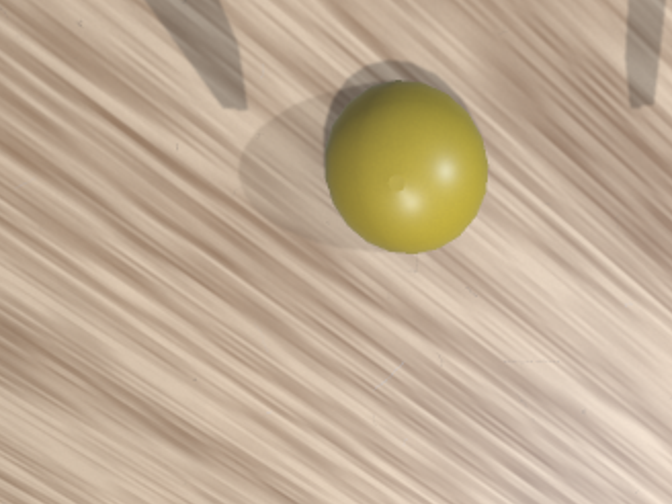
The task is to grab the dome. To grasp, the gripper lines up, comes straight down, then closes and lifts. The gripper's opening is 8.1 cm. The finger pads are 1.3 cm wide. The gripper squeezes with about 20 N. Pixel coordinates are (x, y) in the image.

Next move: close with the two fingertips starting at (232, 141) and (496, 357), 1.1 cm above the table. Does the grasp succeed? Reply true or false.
false
